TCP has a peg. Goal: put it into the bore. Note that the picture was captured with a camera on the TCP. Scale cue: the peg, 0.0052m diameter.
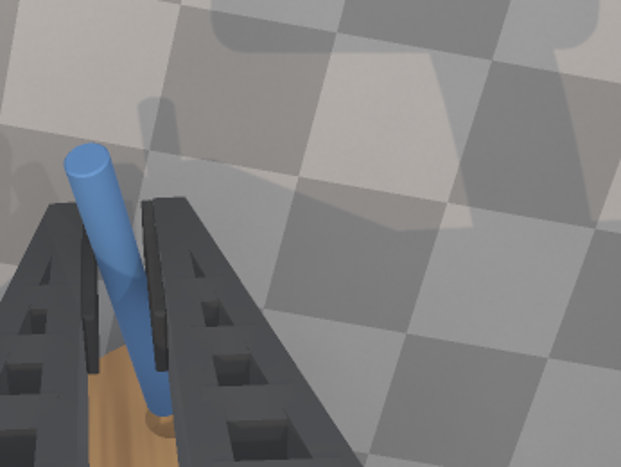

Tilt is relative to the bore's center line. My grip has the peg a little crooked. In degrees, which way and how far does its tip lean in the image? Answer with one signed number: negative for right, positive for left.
-10°
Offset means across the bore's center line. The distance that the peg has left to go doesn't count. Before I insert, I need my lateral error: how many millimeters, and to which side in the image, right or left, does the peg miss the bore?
0.7 mm, left
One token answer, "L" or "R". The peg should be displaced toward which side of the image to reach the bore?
R
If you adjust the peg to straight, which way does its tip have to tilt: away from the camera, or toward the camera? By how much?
Toward the camera, 19 degrees
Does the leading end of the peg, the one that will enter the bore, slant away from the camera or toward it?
away
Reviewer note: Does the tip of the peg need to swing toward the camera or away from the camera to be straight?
The tip needs to swing 19° toward the camera.
